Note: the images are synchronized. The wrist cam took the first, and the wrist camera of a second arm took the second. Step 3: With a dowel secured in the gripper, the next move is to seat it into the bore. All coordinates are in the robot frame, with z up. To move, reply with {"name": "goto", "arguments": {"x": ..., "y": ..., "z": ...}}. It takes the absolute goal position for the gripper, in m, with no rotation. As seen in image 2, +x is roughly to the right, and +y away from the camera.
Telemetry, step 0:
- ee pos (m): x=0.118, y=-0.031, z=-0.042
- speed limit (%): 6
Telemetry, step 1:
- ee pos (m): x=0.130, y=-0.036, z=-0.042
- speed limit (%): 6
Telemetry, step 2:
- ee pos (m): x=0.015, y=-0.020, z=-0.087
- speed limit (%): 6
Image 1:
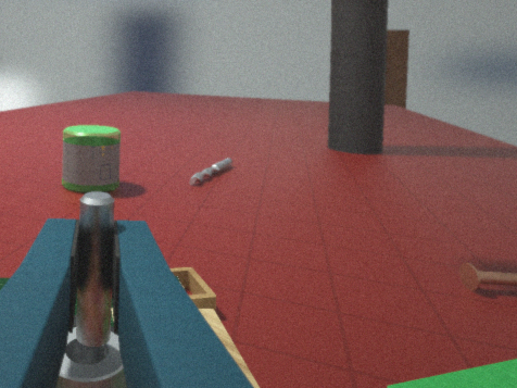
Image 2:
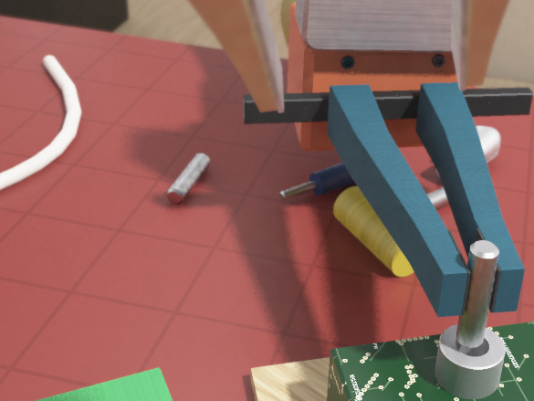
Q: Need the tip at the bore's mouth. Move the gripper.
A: {"name": "goto", "arguments": {"x": 0.016, "y": -0.019, "z": -0.089}}
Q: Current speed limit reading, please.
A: 6%
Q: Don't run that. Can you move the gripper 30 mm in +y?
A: {"name": "goto", "arguments": {"x": 0.015, "y": 0.010, "z": -0.087}}
